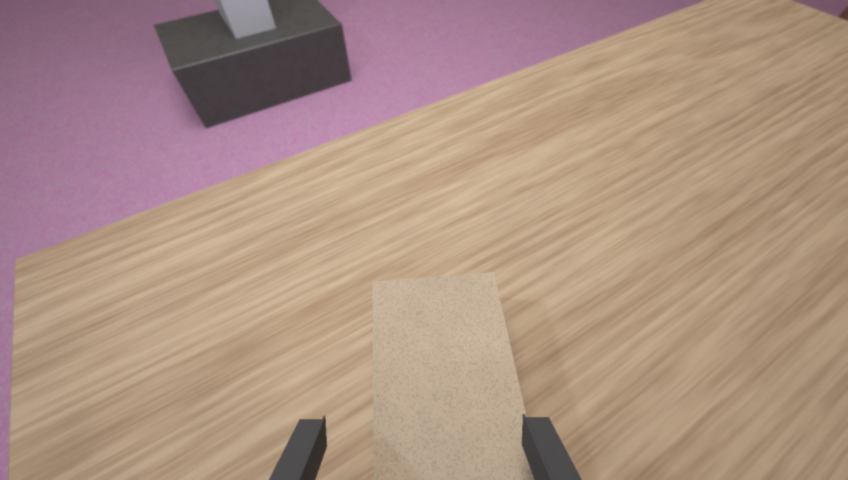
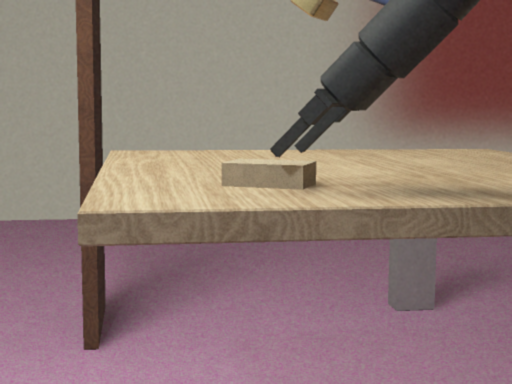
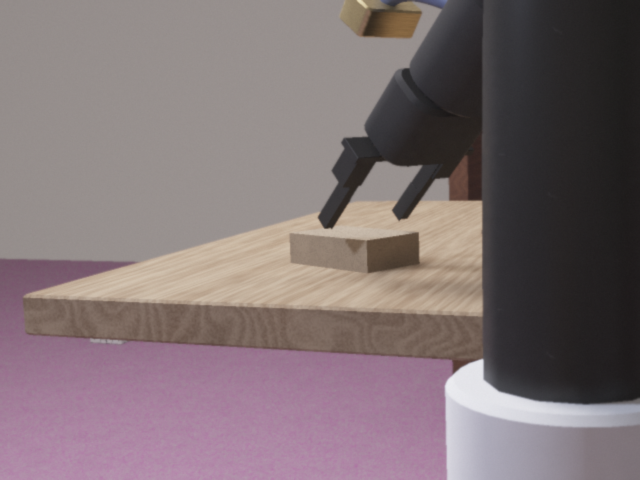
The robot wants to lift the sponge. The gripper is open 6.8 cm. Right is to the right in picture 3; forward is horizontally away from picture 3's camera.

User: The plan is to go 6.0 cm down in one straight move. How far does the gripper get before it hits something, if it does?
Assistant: About 0.9 cm
